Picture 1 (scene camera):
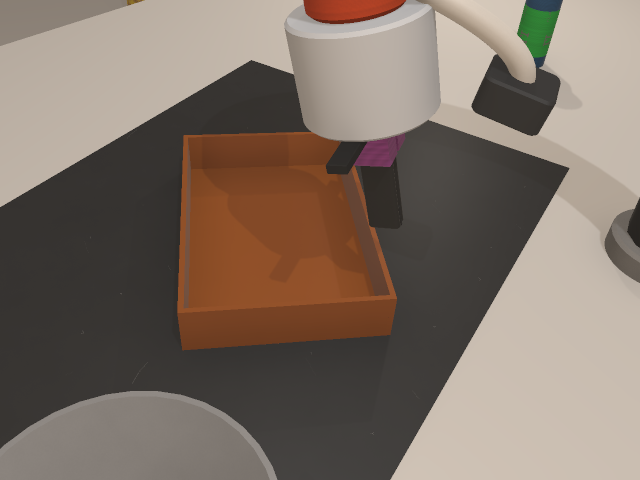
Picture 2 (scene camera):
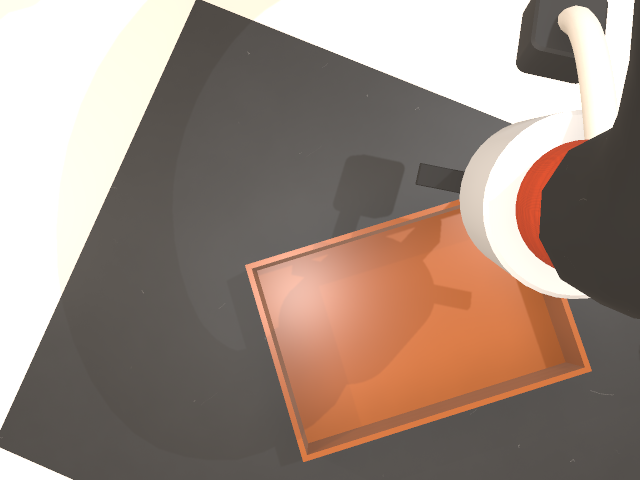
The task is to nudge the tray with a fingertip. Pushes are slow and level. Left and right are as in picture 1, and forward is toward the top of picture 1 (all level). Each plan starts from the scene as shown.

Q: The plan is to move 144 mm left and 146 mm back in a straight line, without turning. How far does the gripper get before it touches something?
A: All the way

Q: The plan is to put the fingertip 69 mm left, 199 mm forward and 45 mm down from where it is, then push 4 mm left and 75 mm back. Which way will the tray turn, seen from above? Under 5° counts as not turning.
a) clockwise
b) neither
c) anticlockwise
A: b

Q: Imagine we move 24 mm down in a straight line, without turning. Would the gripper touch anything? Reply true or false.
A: false

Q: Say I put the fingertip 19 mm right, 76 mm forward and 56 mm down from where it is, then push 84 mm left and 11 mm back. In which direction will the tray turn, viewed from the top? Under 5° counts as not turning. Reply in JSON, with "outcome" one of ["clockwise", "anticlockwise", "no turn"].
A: {"outcome": "no turn"}

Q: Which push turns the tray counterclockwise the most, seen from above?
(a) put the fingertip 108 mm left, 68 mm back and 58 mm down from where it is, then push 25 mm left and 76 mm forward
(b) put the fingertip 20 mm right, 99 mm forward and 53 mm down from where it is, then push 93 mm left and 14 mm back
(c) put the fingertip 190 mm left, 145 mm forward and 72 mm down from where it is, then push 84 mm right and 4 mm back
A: (b)

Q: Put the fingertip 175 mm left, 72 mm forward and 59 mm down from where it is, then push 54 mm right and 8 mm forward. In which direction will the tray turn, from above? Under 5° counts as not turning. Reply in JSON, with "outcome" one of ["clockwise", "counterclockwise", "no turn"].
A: {"outcome": "clockwise"}

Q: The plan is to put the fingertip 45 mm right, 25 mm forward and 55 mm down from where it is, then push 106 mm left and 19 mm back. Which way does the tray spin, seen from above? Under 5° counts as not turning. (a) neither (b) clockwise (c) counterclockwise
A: b

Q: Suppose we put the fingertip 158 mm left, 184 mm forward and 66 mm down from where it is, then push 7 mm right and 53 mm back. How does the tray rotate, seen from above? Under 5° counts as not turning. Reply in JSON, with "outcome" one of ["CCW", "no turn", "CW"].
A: {"outcome": "CCW"}

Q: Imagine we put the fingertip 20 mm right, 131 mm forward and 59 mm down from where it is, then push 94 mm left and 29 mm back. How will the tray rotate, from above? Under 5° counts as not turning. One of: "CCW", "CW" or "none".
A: CCW
